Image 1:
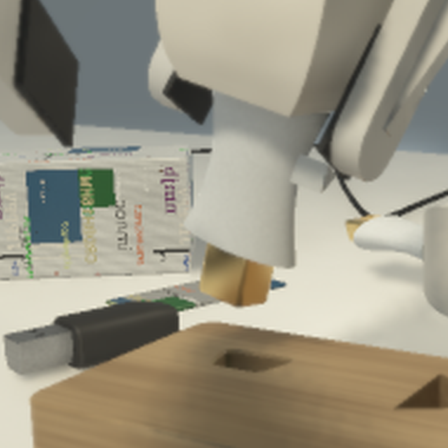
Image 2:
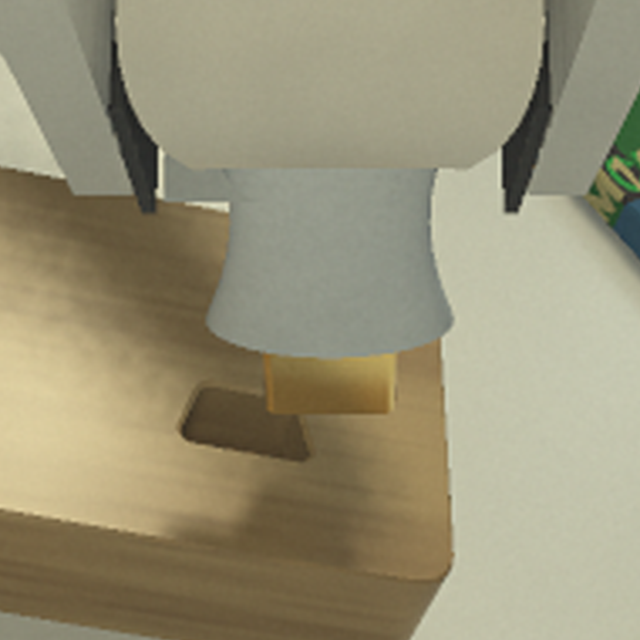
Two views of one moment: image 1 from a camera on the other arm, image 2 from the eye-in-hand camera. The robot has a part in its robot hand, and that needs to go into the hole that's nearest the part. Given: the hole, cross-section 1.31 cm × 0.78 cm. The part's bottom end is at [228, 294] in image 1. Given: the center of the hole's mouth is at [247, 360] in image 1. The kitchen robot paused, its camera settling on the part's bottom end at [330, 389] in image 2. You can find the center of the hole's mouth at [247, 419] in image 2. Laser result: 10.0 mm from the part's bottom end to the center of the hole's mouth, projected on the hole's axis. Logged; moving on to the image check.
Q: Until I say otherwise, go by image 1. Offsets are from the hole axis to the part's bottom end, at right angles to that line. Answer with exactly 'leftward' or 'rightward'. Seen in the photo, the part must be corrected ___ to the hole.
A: rightward
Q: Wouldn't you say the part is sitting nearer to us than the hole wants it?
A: No
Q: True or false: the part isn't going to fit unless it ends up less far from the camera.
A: True
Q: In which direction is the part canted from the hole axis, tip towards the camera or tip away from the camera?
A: away
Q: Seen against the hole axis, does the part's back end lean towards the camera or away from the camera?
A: towards
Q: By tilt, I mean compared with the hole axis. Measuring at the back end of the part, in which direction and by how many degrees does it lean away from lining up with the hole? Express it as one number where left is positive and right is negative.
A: -13°
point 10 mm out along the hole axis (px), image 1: [245, 302]
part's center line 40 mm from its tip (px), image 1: [275, 67]
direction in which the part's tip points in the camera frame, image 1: [-0.22, 0.92, 0.31]
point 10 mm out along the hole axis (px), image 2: [272, 352]
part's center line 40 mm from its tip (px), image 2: [330, 43]
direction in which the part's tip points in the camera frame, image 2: [0.00, 0.69, 0.72]
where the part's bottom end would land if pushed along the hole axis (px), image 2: [302, 454]
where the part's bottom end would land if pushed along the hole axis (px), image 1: [230, 350]
